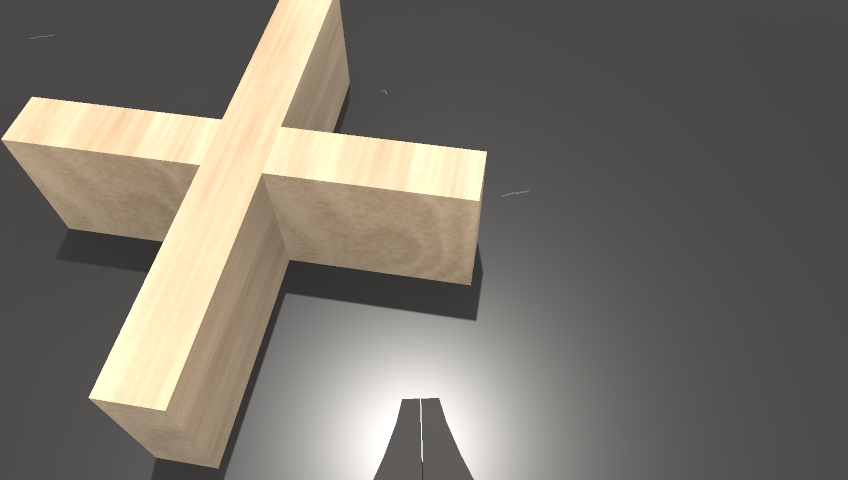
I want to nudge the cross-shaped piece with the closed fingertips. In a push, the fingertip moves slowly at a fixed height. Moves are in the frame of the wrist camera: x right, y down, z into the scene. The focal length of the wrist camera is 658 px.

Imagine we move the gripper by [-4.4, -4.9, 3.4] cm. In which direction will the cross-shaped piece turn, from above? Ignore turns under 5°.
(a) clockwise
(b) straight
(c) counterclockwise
b

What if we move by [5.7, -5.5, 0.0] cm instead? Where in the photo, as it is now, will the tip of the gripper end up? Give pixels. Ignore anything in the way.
[703, 150]

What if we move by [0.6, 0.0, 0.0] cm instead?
[449, 424]
